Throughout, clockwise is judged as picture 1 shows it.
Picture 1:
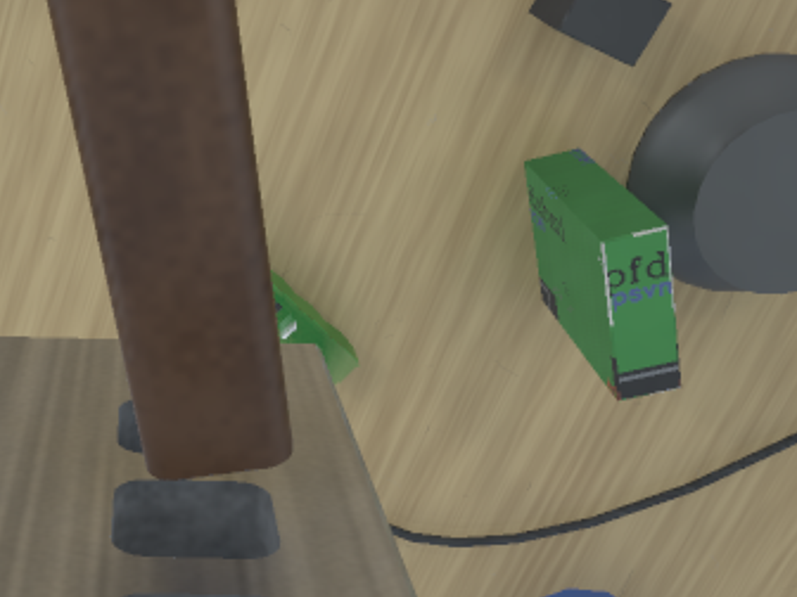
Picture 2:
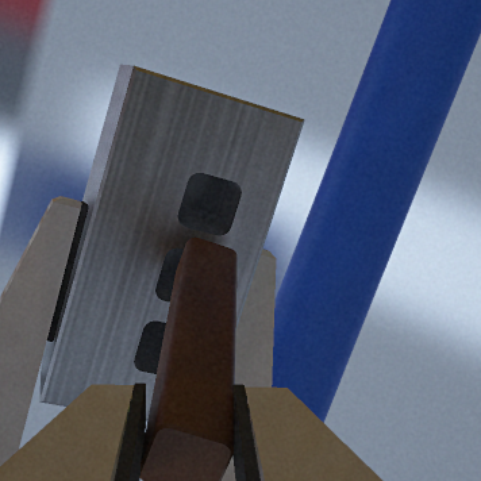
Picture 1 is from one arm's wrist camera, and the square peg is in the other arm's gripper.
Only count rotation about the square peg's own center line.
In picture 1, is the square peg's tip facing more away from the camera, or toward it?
away
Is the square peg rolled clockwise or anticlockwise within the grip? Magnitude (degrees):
clockwise, 17°
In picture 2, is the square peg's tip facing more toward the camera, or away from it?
away
